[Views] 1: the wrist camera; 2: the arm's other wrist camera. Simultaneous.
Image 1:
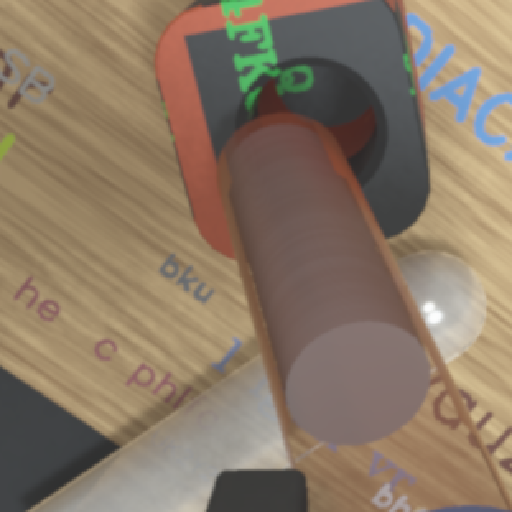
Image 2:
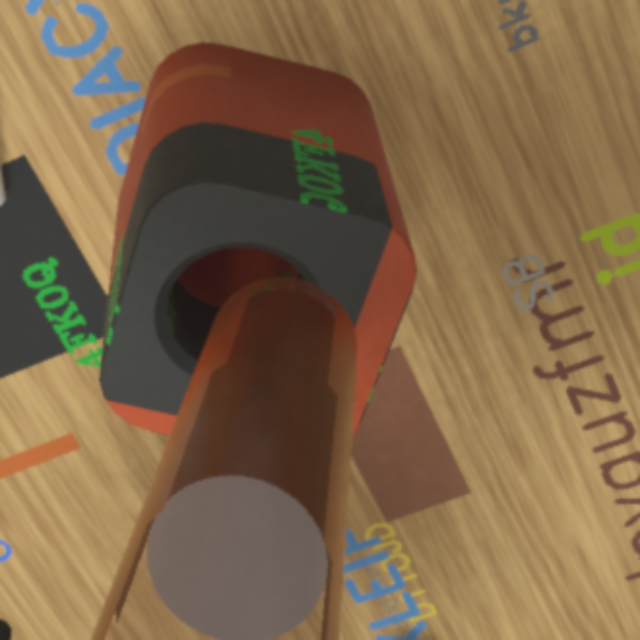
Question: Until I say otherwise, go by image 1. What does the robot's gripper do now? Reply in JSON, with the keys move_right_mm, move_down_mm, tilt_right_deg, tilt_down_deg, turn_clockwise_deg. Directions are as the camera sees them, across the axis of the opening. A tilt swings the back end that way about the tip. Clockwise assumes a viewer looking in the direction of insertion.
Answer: {"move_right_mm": 4.9, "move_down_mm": -4.3, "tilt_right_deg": -13, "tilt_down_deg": -9, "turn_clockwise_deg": 0}
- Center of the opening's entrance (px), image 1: x=311, y=132
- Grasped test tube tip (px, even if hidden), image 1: x=280, y=171
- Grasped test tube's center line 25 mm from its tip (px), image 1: x=303, y=234
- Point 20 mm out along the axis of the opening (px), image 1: x=303, y=160
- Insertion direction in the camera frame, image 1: [-0.02, -0.33, 0.94]
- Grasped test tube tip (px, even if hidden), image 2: x=283, y=345
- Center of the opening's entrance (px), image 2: x=240, y=317
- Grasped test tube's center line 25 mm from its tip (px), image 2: x=270, y=406
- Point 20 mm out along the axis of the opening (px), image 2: x=244, y=389
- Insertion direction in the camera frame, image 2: [0.03, -0.45, 0.89]
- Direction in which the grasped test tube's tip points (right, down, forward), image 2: [0.16, -0.21, 0.96]
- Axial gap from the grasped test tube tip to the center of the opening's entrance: 11 mm
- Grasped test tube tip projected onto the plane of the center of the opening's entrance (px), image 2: x=279, y=308
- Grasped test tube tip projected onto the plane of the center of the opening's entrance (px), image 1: x=285, y=155
